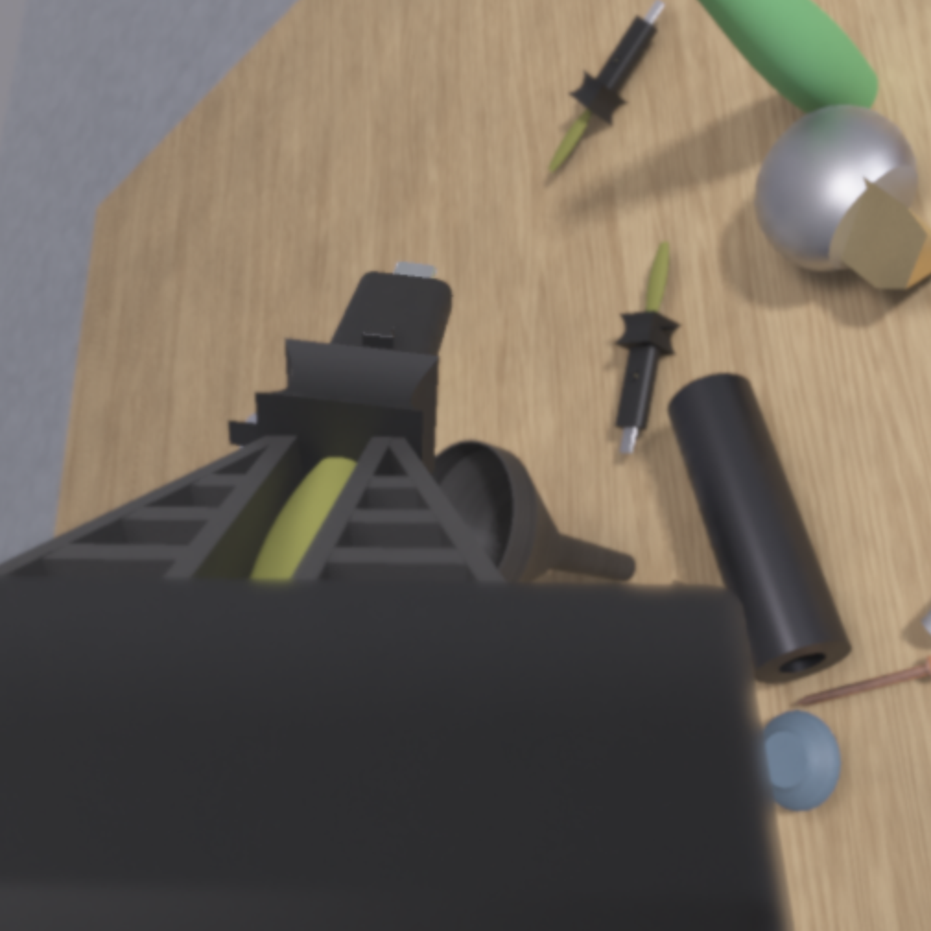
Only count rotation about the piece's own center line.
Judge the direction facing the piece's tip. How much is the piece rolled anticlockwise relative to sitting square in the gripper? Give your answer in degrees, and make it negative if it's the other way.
+7

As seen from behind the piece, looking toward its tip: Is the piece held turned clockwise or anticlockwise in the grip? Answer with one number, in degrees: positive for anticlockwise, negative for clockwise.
-7

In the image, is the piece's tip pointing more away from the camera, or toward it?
away
